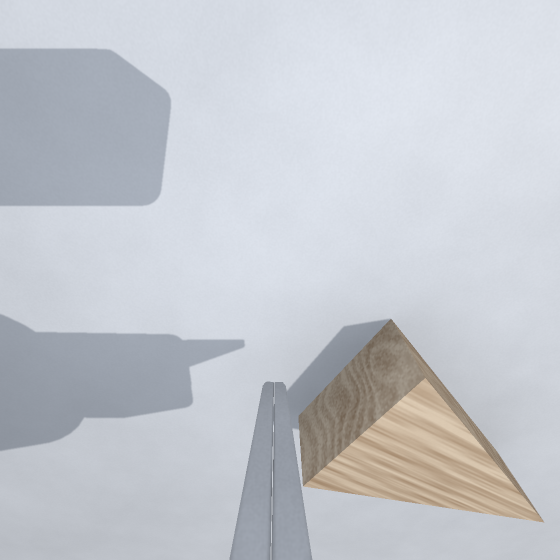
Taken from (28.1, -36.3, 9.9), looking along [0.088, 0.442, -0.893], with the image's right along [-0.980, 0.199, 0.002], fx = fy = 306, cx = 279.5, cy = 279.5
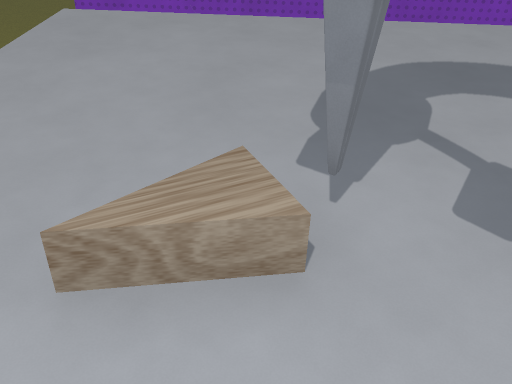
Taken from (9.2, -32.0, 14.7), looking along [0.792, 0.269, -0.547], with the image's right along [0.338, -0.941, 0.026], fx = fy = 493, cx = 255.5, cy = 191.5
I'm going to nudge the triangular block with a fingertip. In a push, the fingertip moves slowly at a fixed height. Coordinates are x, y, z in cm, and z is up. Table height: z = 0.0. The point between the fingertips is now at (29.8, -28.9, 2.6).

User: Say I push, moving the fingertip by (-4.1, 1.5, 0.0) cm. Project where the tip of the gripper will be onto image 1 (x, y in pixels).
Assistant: (404, 400)

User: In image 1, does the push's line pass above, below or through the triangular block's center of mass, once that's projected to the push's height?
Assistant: Above it

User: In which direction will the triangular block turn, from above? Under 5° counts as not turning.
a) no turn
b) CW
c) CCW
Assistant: b
